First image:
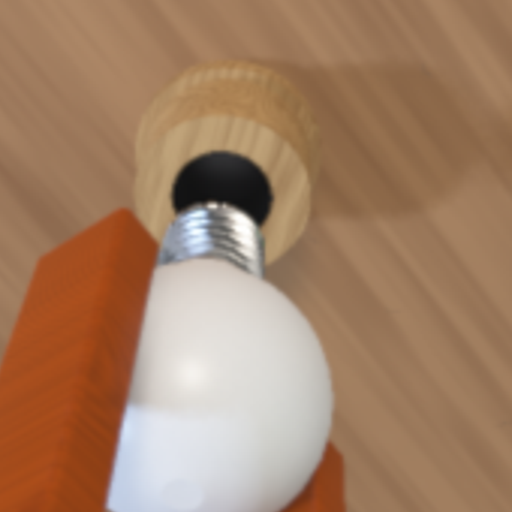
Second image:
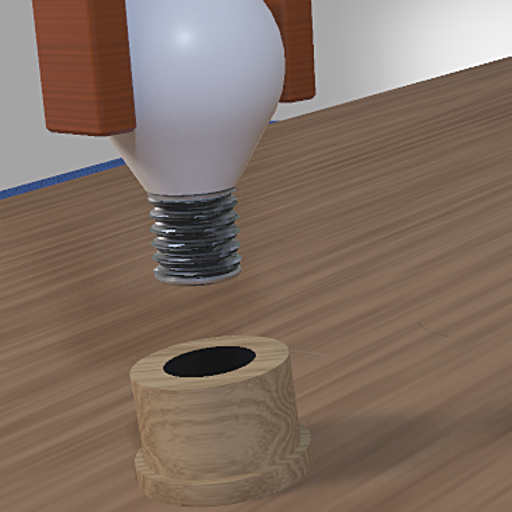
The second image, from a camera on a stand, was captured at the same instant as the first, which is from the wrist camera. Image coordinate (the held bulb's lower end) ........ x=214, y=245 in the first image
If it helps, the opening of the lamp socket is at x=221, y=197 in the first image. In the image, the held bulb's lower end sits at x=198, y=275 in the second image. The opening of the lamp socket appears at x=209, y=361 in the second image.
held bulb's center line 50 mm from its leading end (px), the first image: x=187, y=456
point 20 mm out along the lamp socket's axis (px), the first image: x=214, y=251
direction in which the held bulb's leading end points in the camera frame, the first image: [0.11, -0.51, 0.85]
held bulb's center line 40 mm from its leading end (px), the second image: x=181, y=58
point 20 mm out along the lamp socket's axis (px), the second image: x=194, y=260
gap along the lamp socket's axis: 17.1 mm
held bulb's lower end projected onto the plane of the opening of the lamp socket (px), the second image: x=211, y=361
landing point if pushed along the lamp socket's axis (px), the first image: x=220, y=199
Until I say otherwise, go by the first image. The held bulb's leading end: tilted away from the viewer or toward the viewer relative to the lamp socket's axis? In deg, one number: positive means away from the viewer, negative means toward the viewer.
-4.2
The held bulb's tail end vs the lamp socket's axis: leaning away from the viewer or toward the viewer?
away
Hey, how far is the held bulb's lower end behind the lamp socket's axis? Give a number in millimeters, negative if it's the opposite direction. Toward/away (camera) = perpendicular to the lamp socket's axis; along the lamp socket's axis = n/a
0.4
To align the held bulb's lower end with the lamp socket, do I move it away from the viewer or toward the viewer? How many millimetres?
toward, 0.4 mm
